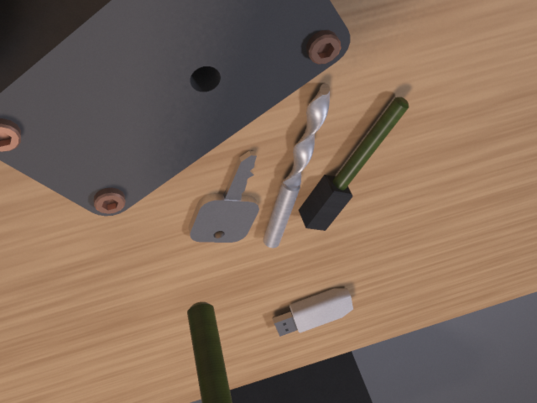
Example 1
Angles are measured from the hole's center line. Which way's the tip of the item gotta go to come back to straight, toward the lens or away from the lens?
Away

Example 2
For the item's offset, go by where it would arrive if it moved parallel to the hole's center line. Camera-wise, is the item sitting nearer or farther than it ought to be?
farther

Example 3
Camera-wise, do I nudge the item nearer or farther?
nearer

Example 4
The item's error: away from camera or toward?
Away from the camera.

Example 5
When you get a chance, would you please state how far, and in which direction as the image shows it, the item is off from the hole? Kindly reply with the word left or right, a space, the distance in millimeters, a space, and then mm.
left 12.4 mm

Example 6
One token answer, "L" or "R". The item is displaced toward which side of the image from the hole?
L

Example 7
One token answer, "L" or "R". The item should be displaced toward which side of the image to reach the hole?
R

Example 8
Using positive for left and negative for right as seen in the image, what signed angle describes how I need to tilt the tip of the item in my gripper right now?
3°
